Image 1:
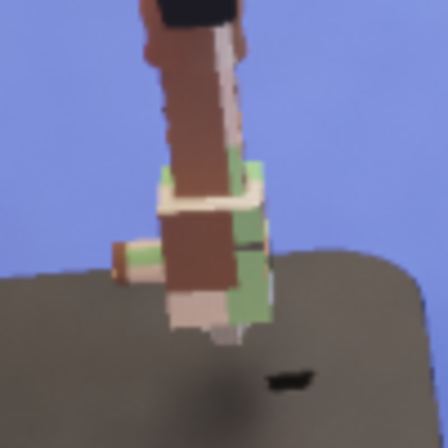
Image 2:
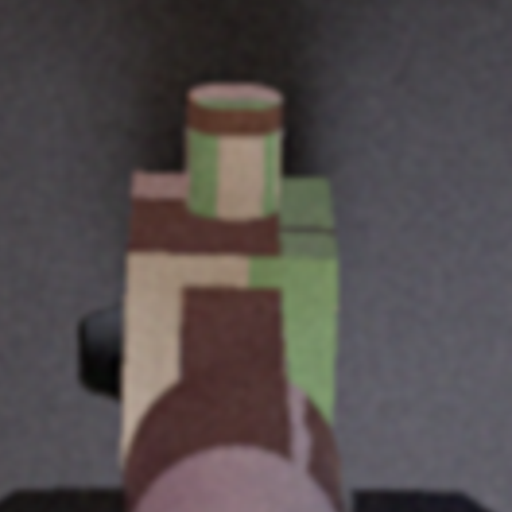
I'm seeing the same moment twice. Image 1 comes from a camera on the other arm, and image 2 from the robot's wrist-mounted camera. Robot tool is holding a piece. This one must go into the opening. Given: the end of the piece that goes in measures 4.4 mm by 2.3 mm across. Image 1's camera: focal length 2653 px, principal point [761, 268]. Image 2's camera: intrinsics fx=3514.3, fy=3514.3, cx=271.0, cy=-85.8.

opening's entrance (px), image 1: [289, 381]
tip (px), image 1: [226, 340]
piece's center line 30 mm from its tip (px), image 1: [198, 76]
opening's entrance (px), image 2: [110, 353]
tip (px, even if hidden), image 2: [227, 247]
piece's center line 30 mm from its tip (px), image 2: [231, 460]
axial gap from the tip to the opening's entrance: 1.7 mm
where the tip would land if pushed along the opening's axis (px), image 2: [228, 238]
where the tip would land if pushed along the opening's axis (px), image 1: [228, 353]
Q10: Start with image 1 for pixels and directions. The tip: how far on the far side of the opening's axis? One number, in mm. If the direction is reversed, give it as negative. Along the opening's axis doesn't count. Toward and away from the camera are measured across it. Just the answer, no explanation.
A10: 6.1
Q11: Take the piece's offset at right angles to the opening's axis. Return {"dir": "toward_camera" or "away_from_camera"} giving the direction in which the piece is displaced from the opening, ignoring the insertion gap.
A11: {"dir": "away_from_camera"}
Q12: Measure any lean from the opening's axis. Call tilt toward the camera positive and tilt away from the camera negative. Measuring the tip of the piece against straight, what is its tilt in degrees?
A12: +2.1°
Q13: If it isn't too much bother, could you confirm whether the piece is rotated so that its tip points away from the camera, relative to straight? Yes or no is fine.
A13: No
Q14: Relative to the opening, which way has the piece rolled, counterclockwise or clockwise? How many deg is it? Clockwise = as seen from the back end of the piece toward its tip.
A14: clockwise, 1.9°
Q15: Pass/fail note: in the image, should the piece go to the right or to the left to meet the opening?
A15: To the right
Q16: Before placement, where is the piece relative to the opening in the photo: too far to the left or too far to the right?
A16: It's too far to the left.
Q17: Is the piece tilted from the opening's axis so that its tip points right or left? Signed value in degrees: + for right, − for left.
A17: -0.9
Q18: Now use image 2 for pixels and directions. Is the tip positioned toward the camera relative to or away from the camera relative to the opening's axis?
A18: toward
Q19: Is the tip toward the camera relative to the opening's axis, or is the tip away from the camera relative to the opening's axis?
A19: toward
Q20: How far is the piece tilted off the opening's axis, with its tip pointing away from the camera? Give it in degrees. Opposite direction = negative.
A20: -0.4
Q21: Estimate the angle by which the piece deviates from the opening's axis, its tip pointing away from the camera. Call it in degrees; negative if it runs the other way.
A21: -0.4
